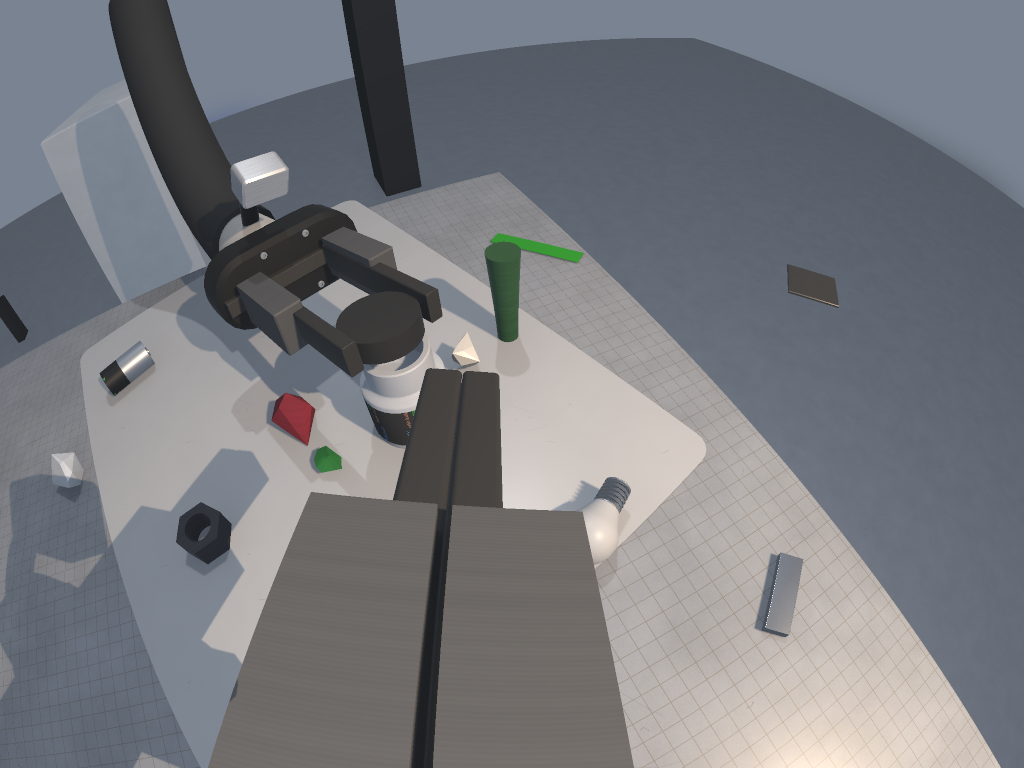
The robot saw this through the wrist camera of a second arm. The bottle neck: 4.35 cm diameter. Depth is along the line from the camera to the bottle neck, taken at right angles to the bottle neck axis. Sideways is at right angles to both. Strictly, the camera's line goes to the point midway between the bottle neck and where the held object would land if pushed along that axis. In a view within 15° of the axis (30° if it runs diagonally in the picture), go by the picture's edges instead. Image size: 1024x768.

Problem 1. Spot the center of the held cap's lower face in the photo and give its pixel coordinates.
(383, 336)
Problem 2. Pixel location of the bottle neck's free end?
(394, 349)
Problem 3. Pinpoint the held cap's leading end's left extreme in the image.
(343, 348)
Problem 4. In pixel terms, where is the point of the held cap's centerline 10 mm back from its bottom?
(379, 322)
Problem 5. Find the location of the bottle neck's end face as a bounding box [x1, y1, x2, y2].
[360, 325, 428, 375]
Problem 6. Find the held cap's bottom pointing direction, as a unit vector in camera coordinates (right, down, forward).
[0.07, 0.72, 0.69]
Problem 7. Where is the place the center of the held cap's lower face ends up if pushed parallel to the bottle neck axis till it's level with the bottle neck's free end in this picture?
(388, 355)
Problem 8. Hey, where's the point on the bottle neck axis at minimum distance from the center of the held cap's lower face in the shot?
(388, 330)
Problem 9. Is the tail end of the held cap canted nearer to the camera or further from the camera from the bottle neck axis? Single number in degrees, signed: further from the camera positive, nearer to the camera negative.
+5
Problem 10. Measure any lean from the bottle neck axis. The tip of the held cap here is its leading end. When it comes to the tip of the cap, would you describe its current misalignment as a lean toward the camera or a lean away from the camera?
Toward
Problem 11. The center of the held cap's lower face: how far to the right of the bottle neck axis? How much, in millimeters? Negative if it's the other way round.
-4
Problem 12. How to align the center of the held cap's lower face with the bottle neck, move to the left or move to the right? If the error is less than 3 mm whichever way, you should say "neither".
right
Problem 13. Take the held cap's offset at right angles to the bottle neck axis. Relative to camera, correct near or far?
Far
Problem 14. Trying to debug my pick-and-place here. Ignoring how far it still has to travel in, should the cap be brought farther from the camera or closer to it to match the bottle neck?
Farther
